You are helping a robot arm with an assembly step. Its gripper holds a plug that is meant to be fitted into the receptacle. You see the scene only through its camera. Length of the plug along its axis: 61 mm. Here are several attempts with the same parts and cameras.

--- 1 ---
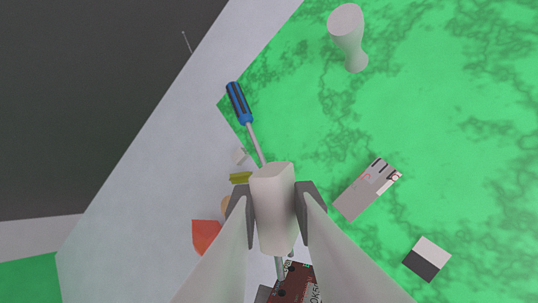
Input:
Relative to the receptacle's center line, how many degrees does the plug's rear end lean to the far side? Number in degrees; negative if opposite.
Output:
2
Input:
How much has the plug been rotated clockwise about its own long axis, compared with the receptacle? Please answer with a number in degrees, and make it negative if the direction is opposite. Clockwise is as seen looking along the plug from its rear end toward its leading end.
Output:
-1
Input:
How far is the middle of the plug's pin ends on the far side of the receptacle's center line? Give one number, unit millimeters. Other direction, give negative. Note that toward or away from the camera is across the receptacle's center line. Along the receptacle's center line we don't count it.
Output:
0.0
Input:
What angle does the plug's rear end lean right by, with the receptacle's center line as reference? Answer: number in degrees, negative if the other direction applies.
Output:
-5
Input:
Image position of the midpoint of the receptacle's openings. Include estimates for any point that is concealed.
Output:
x=286, y=280
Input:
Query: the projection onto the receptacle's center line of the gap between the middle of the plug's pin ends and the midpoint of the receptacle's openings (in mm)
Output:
9.7

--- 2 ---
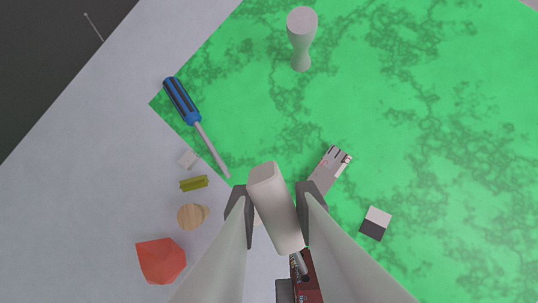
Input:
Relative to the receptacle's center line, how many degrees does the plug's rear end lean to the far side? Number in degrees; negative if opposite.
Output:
-3
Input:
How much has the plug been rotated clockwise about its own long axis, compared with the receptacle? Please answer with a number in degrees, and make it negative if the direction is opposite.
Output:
0
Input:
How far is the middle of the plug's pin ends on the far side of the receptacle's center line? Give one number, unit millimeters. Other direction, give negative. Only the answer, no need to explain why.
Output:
0.0
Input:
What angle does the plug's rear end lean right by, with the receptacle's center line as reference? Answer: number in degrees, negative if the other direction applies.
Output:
-20
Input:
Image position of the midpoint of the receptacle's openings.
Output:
x=302, y=265
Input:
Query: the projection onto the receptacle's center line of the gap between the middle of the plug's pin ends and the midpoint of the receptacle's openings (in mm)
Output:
4.3

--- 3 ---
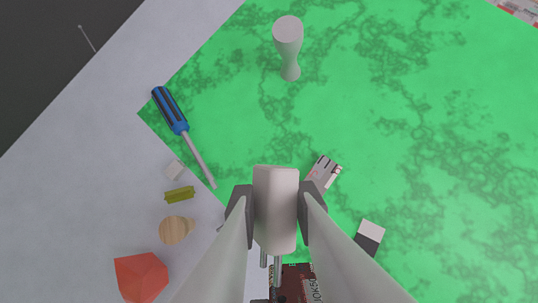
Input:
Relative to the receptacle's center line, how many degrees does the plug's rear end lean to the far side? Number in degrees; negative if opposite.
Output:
10
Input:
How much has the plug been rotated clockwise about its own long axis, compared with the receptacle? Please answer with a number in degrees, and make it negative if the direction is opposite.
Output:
-23
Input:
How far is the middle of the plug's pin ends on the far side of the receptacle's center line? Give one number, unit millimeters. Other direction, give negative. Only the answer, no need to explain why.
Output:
2.0
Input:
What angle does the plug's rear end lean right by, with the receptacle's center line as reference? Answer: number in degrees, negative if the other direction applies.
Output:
6
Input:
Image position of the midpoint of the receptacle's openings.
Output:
x=280, y=284
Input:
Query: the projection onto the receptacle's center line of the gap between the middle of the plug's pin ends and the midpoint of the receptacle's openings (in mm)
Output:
4.4

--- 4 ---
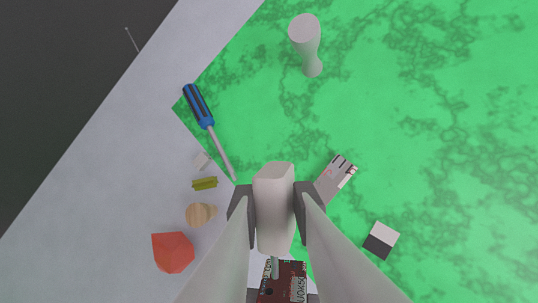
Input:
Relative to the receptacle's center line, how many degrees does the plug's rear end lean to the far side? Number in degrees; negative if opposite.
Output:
0
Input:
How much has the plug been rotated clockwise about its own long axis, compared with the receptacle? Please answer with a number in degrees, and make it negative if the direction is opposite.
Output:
7
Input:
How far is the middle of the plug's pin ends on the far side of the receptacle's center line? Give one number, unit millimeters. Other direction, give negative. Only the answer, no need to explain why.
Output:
-0.8
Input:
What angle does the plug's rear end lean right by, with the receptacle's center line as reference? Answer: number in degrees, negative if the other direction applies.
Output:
0
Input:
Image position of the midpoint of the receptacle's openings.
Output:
x=271, y=278
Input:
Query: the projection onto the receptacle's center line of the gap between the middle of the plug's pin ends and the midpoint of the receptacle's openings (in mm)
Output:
10.0

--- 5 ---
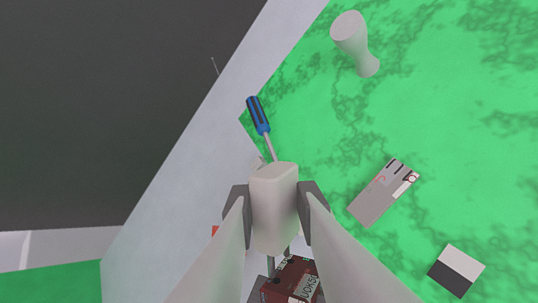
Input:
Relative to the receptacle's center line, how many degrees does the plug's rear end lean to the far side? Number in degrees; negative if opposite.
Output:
-6
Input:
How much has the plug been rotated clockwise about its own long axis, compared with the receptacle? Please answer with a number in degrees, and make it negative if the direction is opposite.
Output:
0
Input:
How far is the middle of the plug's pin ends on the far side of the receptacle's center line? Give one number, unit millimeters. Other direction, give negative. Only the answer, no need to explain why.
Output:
0.4
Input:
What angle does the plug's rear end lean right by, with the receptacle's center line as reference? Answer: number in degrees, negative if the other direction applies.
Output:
2
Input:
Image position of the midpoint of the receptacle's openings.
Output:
x=284, y=270
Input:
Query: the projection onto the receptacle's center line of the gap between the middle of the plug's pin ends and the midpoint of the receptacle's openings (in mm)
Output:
3.5

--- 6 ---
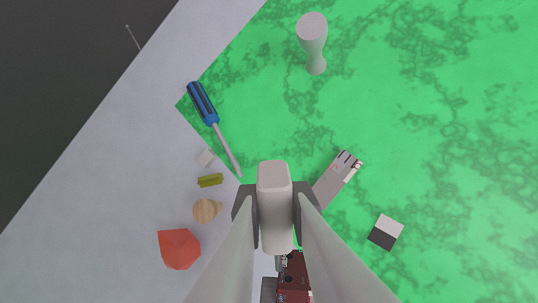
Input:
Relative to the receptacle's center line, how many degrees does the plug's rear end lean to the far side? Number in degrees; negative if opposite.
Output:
-10
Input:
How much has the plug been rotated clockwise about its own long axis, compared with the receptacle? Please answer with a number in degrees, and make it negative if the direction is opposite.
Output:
-9
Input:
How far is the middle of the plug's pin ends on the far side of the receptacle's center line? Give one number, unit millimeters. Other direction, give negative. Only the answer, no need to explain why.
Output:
1.5
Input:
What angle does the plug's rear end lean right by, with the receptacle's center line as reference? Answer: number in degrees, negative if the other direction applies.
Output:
0
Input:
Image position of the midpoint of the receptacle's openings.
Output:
x=289, y=266
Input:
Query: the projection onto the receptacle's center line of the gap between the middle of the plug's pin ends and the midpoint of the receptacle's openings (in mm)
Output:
7.1
